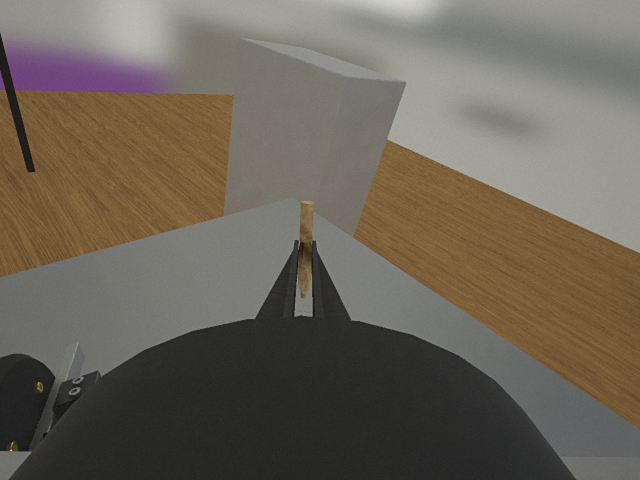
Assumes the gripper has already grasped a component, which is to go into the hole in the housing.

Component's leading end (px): (303, 297)
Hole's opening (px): (300, 317)
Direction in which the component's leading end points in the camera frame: [-0.05, 0.95, 0.31]
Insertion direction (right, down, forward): [-0.03, 0.95, 0.31]
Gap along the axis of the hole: 11.2 mm
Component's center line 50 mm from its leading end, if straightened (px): (305, 210)
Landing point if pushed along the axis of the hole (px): (303, 314)
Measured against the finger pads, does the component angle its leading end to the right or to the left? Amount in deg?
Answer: Left, 1°
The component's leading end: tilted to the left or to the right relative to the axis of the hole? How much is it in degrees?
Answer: Left, 1°
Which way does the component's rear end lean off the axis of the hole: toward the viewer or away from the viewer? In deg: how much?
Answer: 0°
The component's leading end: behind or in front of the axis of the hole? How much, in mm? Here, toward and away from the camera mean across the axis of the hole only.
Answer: Behind, 2.9 mm
